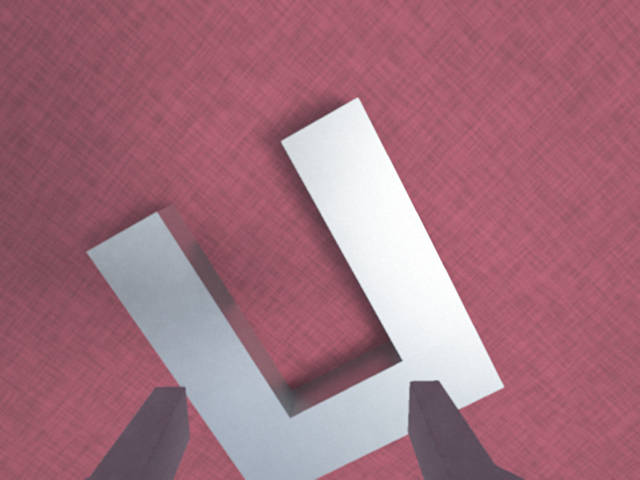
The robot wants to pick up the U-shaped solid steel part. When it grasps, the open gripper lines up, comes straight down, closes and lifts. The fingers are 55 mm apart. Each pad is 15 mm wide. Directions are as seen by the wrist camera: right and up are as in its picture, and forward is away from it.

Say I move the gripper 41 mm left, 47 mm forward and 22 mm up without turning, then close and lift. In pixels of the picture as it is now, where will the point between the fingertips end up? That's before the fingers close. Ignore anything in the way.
(190, 297)

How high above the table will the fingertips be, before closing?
22 mm

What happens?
The fingers miss it, and close on air.

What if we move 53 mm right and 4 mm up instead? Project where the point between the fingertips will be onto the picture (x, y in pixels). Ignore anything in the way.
(512, 395)

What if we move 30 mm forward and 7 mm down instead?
(303, 396)

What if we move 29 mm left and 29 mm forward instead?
(209, 375)

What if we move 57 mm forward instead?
(306, 352)

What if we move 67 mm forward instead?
(306, 346)

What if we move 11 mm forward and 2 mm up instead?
(300, 386)
